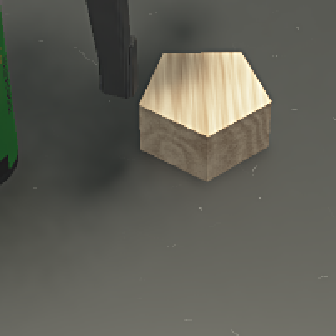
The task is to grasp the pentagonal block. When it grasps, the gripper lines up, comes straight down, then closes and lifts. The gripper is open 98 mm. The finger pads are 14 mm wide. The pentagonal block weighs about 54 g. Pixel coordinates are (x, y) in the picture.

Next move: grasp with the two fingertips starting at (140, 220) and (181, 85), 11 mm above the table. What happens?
A finger hits the pentagonal block on the way in.
